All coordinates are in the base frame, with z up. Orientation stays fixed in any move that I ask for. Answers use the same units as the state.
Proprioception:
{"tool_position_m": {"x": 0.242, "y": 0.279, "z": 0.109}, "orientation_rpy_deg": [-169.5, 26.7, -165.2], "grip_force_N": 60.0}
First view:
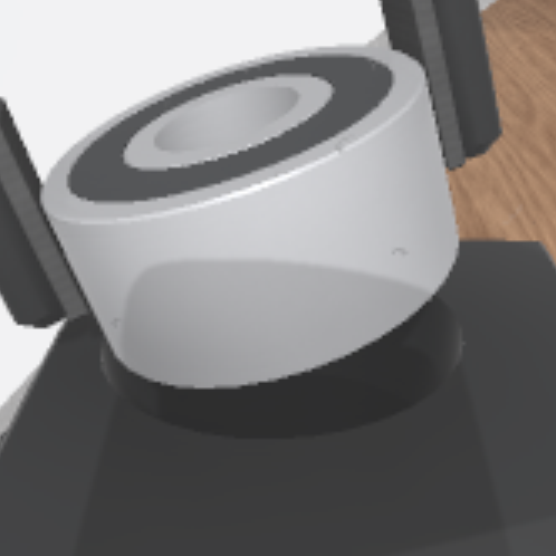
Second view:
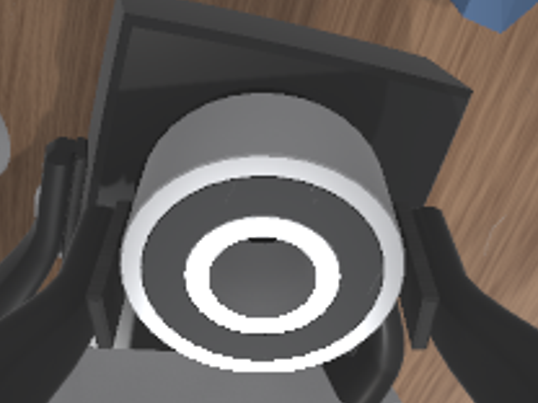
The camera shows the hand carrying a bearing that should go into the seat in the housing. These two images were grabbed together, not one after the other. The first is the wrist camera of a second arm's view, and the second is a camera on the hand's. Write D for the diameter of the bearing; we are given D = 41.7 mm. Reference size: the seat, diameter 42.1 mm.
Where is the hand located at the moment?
{"x": 0.242, "y": 0.279, "z": 0.109}

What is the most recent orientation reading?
[-169.5, 26.7, -165.2]
